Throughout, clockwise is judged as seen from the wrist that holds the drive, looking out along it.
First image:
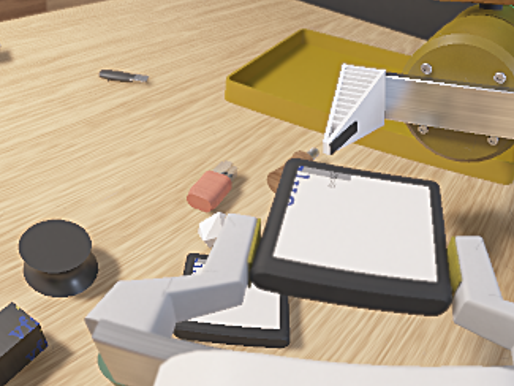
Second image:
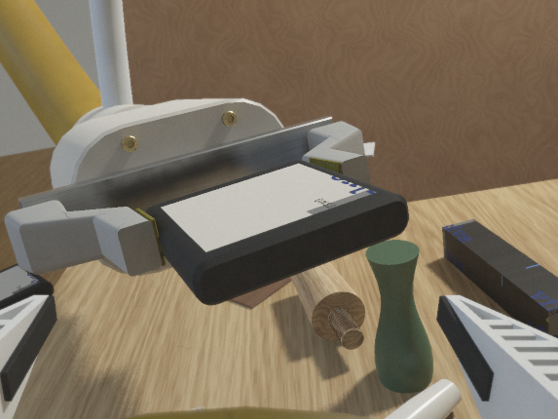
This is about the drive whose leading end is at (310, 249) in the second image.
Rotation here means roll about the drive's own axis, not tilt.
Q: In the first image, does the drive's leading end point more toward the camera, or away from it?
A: Away
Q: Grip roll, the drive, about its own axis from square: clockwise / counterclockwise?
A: Clockwise
